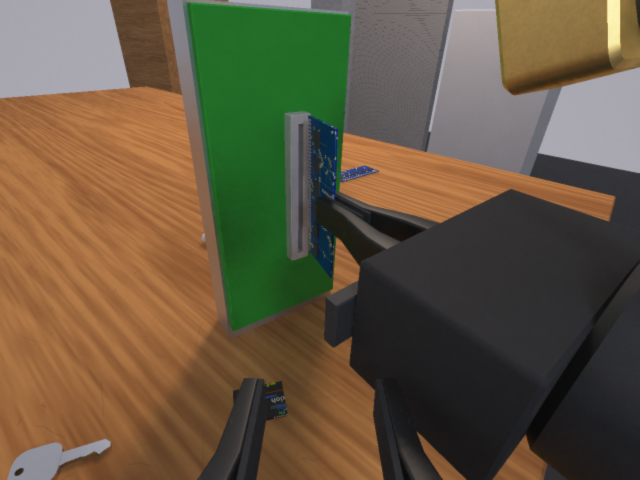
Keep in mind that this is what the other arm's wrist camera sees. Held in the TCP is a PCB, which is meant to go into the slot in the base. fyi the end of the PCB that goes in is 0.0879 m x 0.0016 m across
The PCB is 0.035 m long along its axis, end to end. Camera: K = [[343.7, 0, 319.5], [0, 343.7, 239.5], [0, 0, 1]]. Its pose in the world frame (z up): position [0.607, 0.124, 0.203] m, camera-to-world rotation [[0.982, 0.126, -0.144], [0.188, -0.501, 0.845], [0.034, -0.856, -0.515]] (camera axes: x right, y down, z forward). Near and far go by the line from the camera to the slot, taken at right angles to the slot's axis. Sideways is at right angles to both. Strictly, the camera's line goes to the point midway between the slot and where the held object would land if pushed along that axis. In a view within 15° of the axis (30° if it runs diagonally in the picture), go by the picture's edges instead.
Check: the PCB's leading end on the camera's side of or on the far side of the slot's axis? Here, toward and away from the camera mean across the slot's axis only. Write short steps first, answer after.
Leading end at (309, 189), slot at (300, 194)
Gap along the axis ≈ 11.1 mm
Pushed straight in, it lands at (300, 183)
Its miss has a component of 6.1 px towards the camera
Scale that way ≈ 1.22 px/mm
Offset = 6.1 / 1.22 = 5.0 mm
Final answer: camera's side

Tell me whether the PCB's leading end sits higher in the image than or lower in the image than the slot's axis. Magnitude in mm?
5.7 mm higher

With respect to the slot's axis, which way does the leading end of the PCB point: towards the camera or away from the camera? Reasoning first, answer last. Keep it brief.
Leading end at (309, 189)
10 mm back along its center line: (316, 195)
If it were straight, that would be at (318, 195)
The difference has a component of 2.1 px towards the camera
At about 1.26 px/mm, that's 2.1 / 1.26 = 1.7 mm
Its tail end leans asin(1.7 / 10) = 10° that way, so its leading end points away from the camera
Final answer: away

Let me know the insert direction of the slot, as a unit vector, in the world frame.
[-0.71, 0.70, 0.00]

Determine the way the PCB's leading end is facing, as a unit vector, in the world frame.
[-0.57, 0.82, -0.02]

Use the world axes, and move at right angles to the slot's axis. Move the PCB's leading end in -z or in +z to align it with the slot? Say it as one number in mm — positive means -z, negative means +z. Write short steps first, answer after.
Move down in the image ≈ 5.7 mm, along [-0.43, -0.44, -0.79]
Move away from the camera ≈ 5.0 mm, along [0.55, 0.56, -0.62]
z: 5.7 × -0.79 + 5.0 × -0.62 = -7.6 mm
Final answer: 7.6

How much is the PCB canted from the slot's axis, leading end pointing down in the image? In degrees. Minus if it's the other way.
-6

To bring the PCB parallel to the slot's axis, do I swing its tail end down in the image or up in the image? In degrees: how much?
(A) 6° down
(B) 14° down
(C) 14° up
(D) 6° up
D

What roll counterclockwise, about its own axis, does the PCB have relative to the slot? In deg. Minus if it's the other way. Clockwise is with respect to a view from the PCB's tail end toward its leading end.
1

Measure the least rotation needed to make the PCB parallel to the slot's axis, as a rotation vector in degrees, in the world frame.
[1, 1, 11]
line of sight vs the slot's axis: 39°
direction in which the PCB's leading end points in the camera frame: [-0.40, -0.47, 0.79]
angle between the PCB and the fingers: 15°
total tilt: 11°
